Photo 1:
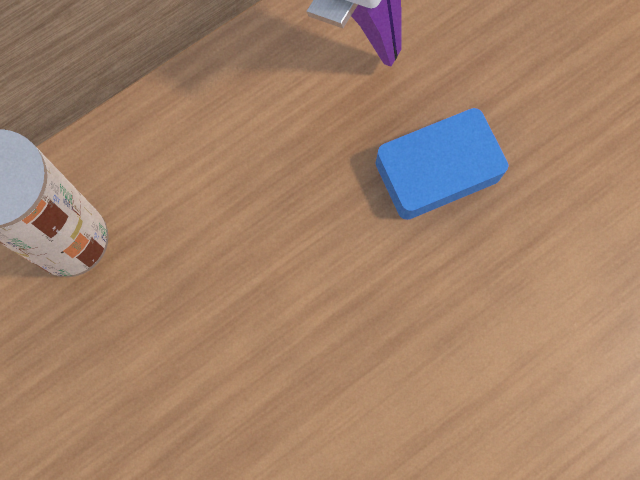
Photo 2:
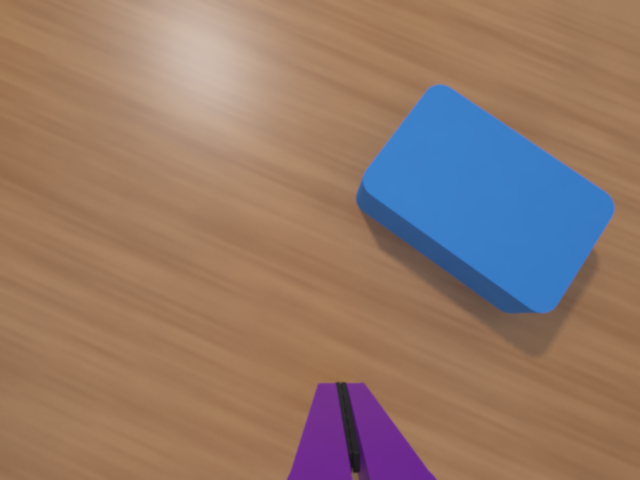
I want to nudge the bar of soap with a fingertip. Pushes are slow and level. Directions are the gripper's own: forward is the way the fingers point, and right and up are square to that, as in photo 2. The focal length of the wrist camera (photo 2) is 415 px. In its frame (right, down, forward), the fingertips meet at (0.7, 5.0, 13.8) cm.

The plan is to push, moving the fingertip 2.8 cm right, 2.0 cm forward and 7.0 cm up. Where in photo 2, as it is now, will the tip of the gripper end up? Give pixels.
(414, 180)

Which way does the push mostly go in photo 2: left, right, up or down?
up

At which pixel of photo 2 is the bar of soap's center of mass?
(475, 202)

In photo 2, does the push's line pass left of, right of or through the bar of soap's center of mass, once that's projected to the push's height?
Left of it

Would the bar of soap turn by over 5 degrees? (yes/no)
yes
